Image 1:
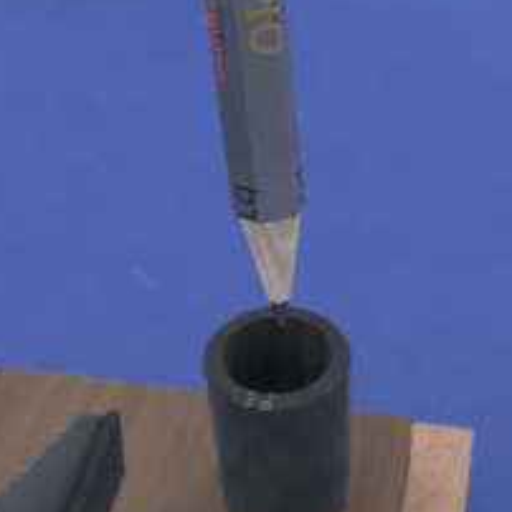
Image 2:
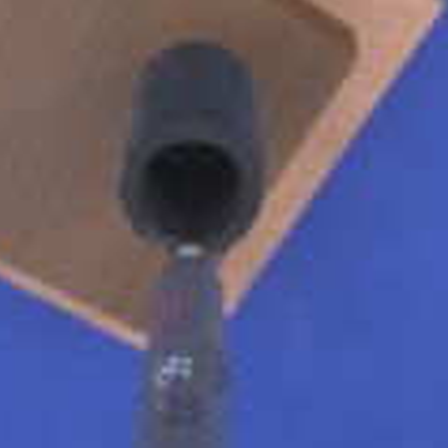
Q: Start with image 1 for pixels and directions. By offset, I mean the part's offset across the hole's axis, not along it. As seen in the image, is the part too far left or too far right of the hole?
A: Too far right

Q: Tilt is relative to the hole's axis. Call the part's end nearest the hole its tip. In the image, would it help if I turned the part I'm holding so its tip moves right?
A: No

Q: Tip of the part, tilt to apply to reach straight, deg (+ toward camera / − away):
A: -12°

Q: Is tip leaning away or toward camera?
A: toward

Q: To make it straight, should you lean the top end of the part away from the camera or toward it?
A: toward

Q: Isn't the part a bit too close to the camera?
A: Yes

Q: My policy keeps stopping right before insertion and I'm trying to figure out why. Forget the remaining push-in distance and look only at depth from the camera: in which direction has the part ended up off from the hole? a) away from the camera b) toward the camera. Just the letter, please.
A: b

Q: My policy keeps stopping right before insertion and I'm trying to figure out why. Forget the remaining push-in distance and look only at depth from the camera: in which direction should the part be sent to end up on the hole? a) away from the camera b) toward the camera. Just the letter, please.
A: a
